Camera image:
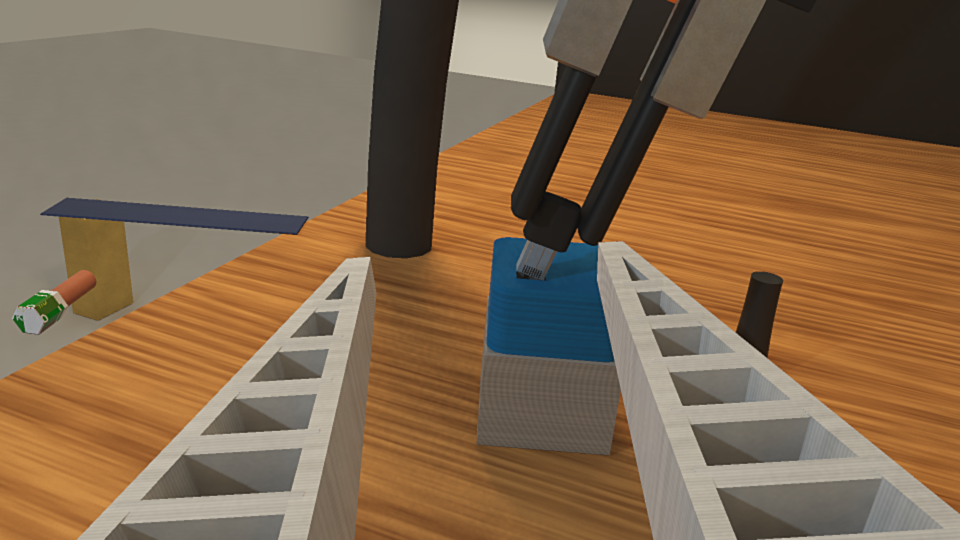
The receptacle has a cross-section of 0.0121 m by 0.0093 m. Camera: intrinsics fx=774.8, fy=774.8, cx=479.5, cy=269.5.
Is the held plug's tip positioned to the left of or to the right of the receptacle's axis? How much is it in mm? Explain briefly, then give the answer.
Tip at (529, 272), receptacle at (531, 276)
Gap along the axis ≈ 1.9 mm
Pushed straight in, it lands at (529, 276)
Its miss has a component of 1.8 px to the left
Scale that way ≈ 2.46 px/mm
Offset = 1.8 / 2.46 = 0.7 mm
So: Left, 0.7 mm
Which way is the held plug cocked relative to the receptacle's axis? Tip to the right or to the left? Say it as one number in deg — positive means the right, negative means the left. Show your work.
Tip at (529, 272)
30 mm back along its center line: (559, 208)
If it were straight, that would be at (537, 202)
The difference has a component of 22.4 px to the right
At about 2.57 px/mm, that's 22.4 / 2.57 = 8.7 mm
Its top leans asin(8.7 / 30) = 17° that way, so its tip points to the left
So: -17
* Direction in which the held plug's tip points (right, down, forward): [-0.36, 0.84, 0.41]
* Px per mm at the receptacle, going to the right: 2.5
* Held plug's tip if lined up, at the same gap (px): (531, 271)
